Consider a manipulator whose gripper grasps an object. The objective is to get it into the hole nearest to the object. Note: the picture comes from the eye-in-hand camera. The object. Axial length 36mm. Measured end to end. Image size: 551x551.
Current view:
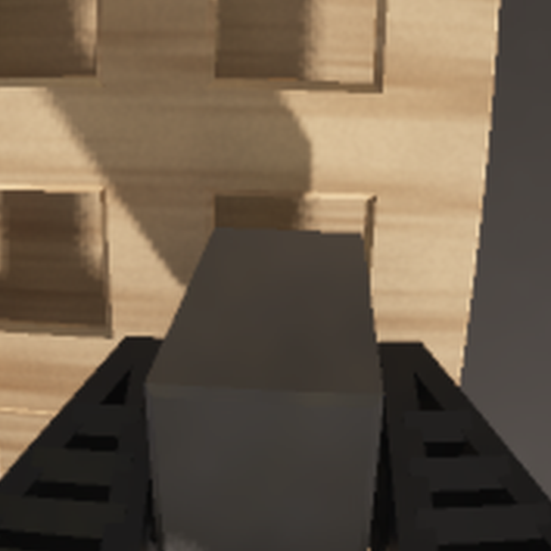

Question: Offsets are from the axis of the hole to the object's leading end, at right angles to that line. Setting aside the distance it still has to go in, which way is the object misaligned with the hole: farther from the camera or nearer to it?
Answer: Farther
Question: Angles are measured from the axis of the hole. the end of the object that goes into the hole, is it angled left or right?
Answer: right
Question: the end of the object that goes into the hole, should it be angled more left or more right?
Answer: left
